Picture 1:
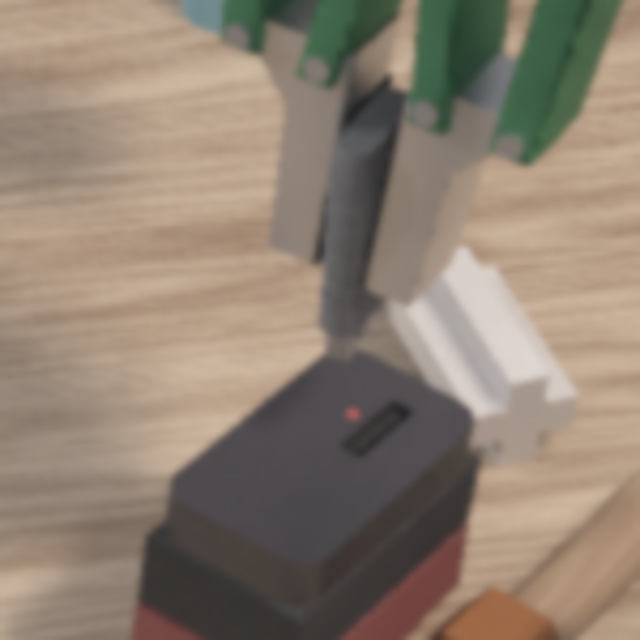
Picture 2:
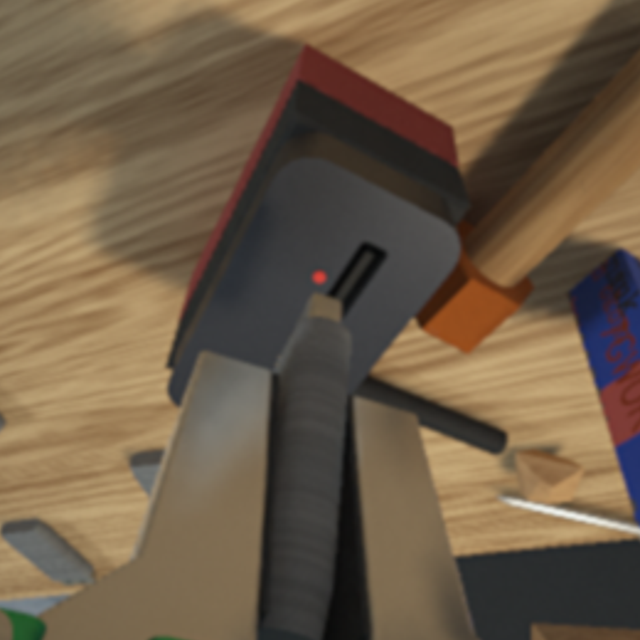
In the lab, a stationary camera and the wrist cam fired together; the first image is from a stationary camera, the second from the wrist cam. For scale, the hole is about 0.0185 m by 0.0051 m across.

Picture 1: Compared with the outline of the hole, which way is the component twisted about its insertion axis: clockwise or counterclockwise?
It's twisted counterclockwise.
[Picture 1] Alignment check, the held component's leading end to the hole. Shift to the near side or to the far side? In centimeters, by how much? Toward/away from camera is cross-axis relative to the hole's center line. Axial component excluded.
0.31 cm to the near side
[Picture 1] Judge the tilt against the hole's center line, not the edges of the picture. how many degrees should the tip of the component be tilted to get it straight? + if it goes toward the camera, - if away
+5°
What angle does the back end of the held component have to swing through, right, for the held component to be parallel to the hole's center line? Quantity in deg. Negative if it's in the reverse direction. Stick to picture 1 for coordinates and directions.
4
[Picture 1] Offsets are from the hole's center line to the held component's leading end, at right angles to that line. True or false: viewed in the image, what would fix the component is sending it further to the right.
True
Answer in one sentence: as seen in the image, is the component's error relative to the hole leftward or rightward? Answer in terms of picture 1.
Its error is leftward.
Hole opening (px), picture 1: (377, 428)
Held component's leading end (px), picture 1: (357, 330)
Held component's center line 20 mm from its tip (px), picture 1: (365, 244)
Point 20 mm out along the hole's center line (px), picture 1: (393, 340)
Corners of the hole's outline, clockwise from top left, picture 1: (337, 446), (392, 398), (416, 410), (360, 458)
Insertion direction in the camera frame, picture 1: [-0.08, 0.77, 0.63]
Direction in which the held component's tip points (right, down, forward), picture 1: [0.00, 0.72, 0.69]
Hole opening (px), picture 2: (347, 289)
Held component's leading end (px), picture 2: (305, 340)
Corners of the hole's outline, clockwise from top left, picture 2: (363, 239), (390, 252), (333, 333), (307, 322)
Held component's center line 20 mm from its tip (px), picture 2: (289, 449)
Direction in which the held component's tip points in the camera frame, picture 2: [0.14, -0.74, 0.66]
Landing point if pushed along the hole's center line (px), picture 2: (308, 272)
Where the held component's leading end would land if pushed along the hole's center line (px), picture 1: (343, 411)
